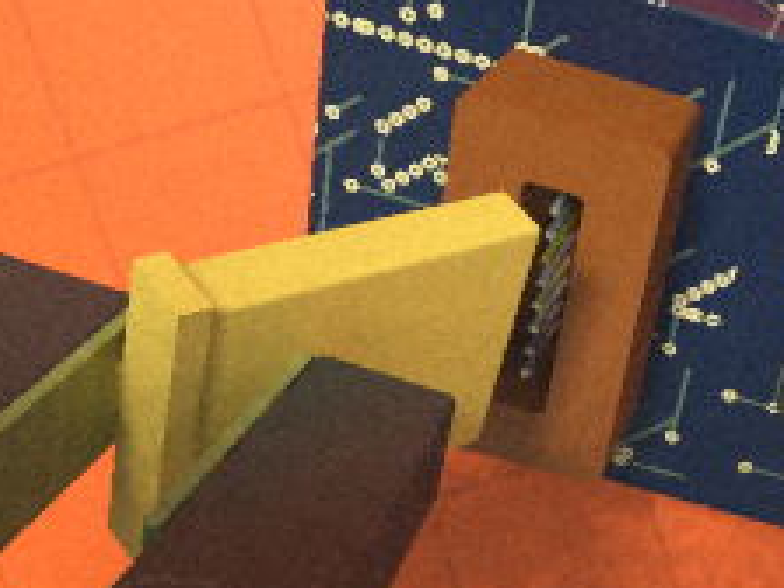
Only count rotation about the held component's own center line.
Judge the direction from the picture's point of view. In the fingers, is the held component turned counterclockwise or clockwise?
Clockwise
